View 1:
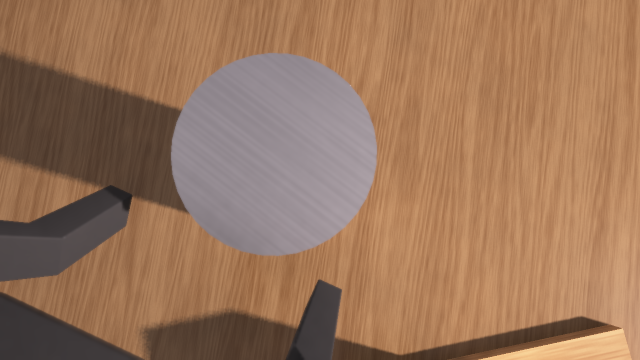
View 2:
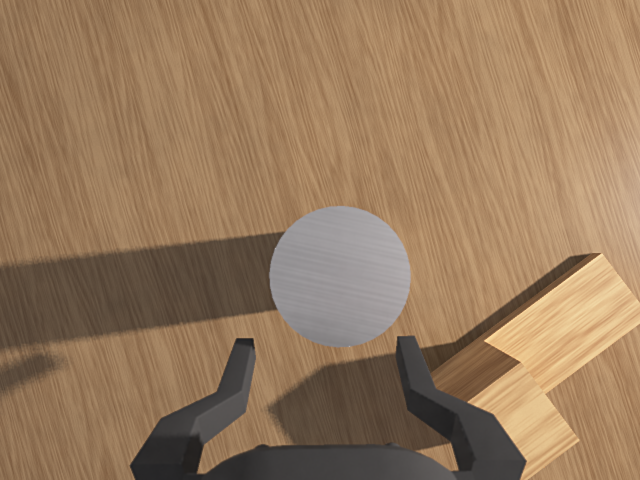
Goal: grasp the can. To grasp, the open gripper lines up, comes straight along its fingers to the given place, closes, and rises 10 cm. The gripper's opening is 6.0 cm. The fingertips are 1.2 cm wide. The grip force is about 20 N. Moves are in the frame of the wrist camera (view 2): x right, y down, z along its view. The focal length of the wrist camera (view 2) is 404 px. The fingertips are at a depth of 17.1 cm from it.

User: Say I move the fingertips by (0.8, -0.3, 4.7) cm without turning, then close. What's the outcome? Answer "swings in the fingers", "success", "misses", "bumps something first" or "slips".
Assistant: slips
